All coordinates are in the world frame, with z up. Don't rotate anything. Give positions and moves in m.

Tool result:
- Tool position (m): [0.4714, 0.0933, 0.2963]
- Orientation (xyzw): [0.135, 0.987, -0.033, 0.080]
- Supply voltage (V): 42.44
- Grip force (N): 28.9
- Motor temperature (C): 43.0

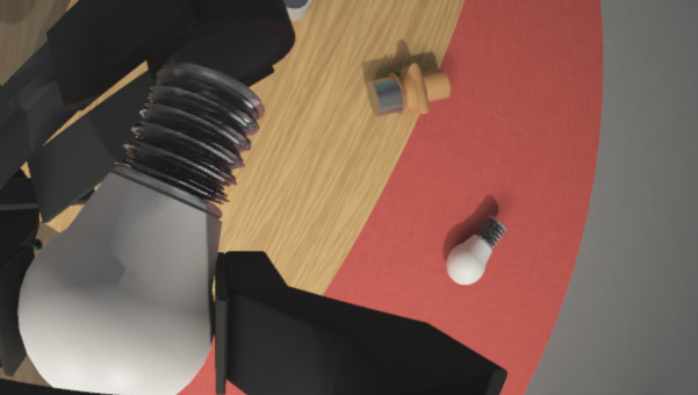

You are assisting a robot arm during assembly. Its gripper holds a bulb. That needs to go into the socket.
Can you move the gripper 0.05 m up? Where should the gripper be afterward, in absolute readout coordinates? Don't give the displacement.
[0.4714, 0.0933, 0.3463]
